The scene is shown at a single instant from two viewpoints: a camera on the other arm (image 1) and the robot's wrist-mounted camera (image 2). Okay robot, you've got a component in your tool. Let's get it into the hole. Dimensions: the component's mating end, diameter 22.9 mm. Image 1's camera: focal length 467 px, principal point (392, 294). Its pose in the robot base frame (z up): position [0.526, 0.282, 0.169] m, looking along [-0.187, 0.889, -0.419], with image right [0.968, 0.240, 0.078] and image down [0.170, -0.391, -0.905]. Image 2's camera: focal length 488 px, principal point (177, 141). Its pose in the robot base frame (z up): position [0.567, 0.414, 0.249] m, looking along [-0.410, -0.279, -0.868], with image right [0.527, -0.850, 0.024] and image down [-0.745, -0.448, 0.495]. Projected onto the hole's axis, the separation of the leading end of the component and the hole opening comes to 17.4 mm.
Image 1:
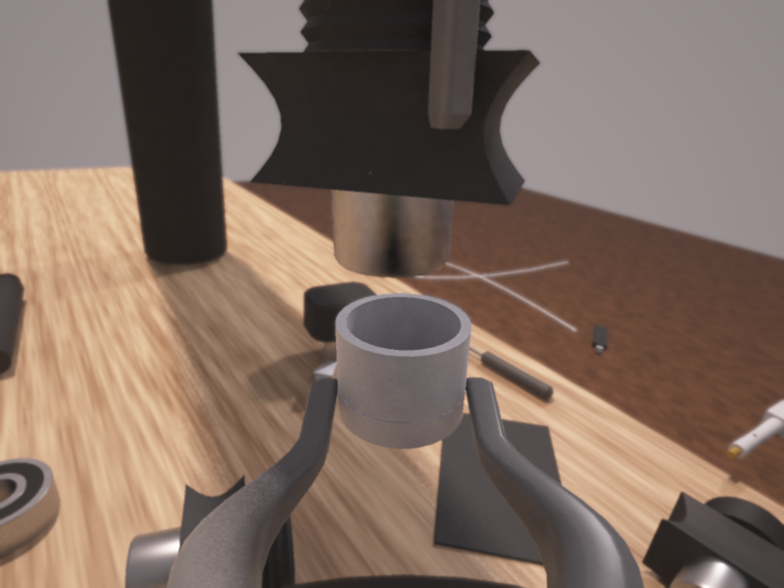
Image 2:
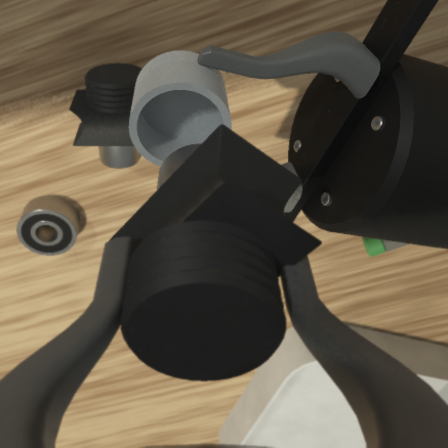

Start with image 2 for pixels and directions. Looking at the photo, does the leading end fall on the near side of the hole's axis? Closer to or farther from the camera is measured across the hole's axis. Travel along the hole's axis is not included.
no
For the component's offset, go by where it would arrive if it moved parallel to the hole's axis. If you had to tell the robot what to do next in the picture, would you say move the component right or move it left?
I'd say move it left.
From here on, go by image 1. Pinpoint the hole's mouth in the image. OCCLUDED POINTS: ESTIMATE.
(403, 320)
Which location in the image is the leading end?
(391, 258)
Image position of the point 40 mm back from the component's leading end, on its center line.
(396, 30)
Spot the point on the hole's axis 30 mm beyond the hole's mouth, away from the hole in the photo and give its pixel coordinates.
(407, 188)
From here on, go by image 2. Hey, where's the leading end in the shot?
(199, 176)
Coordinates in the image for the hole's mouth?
(180, 128)
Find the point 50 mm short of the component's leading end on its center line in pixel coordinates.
(203, 333)
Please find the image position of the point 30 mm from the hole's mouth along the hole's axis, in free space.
(180, 191)
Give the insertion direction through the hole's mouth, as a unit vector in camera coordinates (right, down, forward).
[0.01, -0.54, 0.84]
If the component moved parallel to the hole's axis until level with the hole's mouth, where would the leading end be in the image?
(197, 142)
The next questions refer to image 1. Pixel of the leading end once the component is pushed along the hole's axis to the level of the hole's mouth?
(389, 334)
